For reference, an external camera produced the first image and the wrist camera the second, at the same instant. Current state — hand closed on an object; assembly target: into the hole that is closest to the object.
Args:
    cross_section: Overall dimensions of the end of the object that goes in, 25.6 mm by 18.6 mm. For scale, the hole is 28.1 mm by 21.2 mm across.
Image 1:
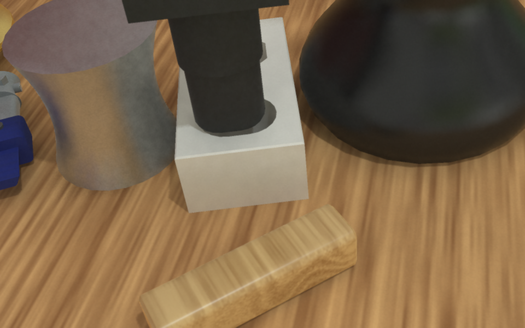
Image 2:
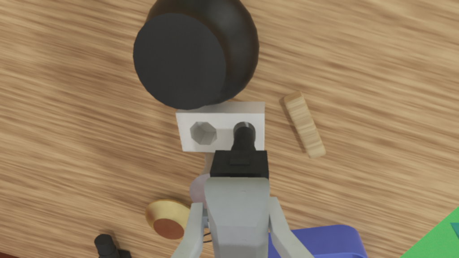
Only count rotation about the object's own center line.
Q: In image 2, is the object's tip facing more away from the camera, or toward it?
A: Away
